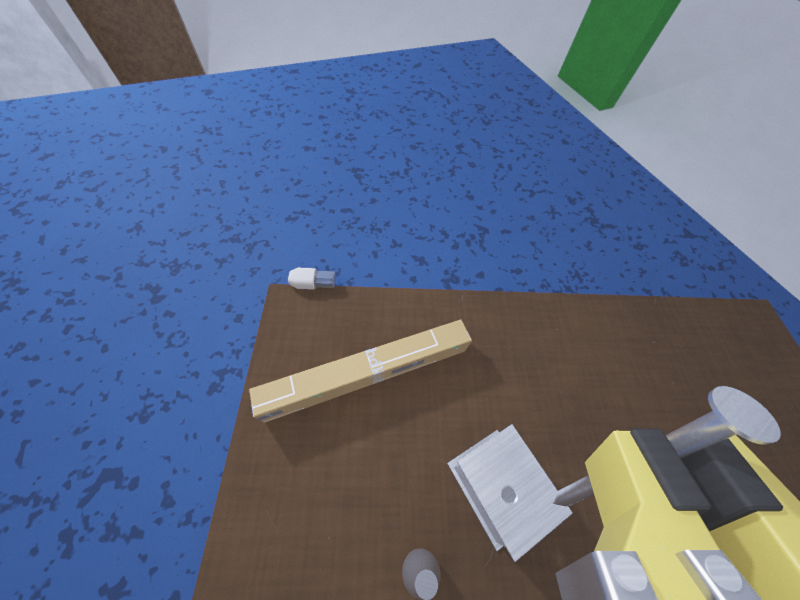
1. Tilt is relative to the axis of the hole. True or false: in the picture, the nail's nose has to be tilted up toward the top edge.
True
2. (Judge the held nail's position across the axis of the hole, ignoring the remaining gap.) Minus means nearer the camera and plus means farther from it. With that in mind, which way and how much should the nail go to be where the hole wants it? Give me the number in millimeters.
+4 mm
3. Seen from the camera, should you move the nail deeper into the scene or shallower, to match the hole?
Deeper
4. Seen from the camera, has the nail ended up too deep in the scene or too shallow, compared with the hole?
Too shallow
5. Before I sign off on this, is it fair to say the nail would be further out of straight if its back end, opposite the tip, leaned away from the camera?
Yes
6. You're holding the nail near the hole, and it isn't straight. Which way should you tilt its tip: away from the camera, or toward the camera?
away
